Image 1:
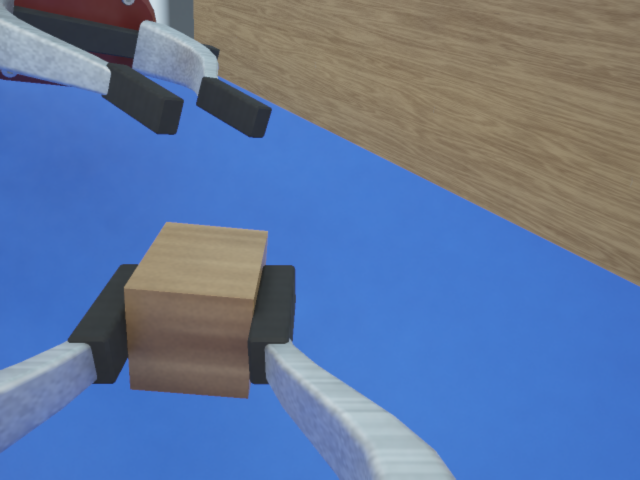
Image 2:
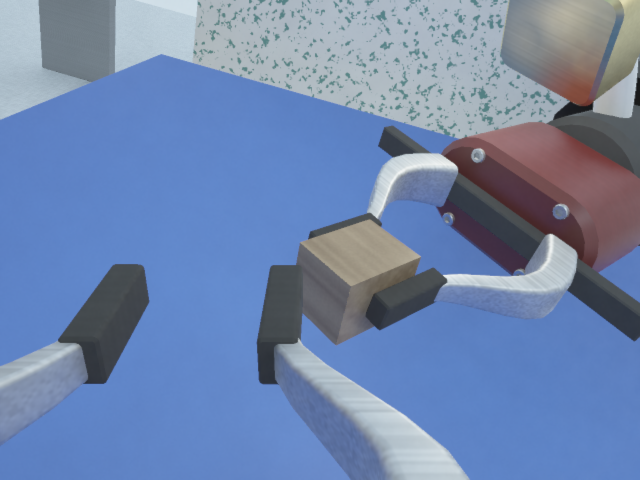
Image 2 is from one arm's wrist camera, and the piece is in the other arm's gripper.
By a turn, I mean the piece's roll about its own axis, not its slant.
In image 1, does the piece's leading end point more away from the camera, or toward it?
Away

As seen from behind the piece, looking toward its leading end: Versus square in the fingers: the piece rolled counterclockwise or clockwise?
Clockwise

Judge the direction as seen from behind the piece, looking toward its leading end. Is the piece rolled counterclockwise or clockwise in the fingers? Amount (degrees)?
Clockwise, 5.5°
